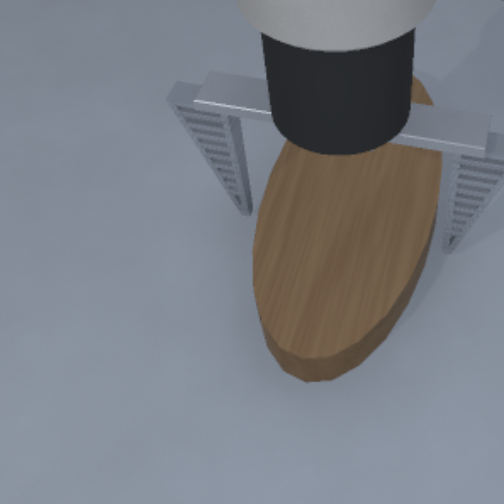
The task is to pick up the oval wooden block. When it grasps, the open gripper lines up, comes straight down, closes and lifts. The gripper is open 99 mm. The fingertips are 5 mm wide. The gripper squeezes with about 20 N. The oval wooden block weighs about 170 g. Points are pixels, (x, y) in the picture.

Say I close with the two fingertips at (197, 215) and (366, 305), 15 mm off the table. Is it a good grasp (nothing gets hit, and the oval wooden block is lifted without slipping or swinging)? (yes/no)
no
